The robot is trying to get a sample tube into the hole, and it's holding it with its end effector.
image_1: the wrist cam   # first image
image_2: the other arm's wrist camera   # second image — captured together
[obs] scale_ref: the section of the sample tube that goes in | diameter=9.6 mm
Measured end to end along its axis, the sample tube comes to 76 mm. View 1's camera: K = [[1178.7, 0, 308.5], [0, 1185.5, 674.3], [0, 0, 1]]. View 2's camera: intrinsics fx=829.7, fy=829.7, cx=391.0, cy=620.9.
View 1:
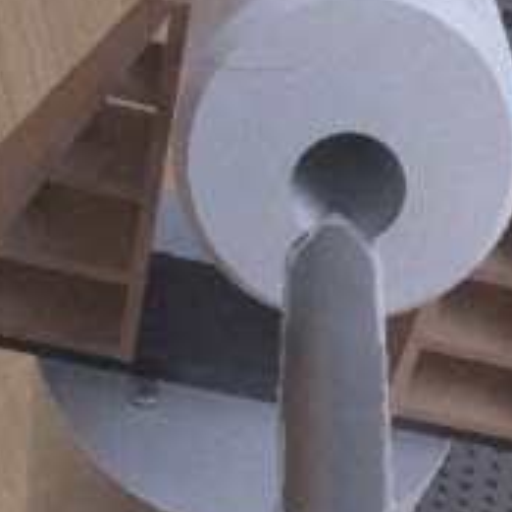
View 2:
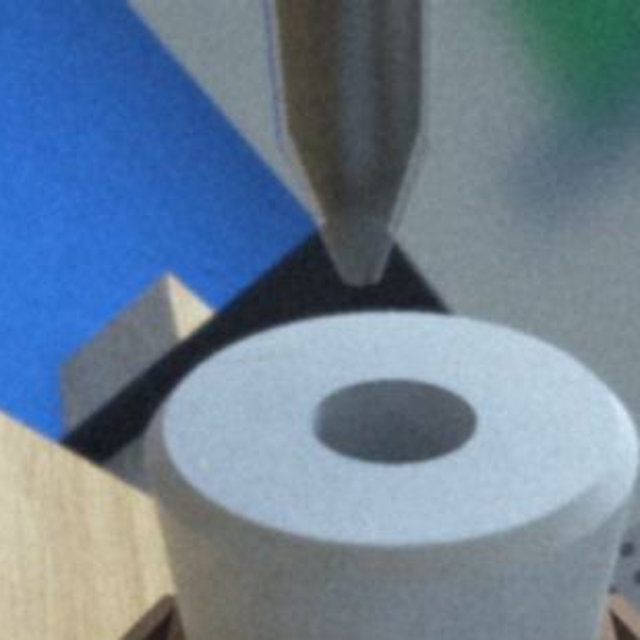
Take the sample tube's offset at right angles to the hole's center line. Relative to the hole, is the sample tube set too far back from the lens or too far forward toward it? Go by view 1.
Too far forward toward the lens, 1.9 mm.
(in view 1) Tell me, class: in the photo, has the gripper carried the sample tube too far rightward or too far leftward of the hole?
It has carried it too far leftward.
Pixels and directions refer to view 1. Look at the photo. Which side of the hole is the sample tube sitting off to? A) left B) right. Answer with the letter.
A
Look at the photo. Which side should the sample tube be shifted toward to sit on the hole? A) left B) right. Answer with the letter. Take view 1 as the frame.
B
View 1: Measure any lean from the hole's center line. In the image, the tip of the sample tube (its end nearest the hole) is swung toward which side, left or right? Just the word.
right
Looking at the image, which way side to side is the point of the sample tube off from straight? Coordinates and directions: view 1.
Right
